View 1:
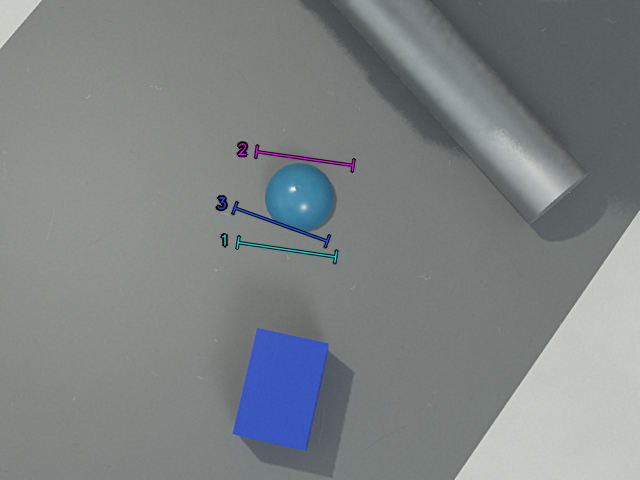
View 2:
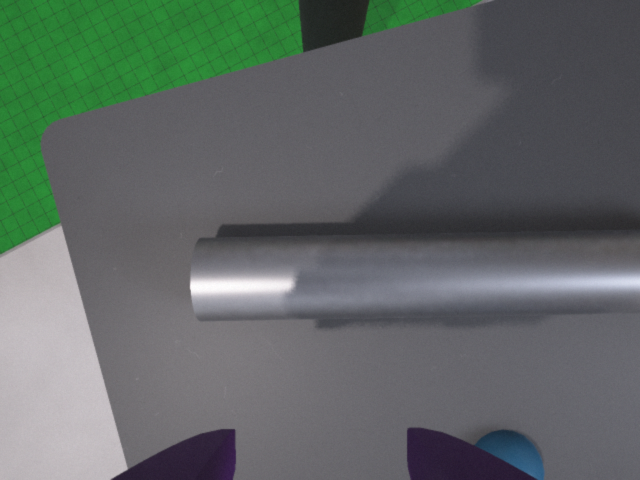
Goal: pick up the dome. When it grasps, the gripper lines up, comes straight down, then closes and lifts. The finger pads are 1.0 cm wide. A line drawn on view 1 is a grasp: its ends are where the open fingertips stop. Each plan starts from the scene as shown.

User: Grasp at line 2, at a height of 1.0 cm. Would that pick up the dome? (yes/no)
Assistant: no

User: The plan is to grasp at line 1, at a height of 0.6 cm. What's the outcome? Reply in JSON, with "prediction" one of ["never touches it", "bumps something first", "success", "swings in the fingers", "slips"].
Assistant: {"prediction": "never touches it"}
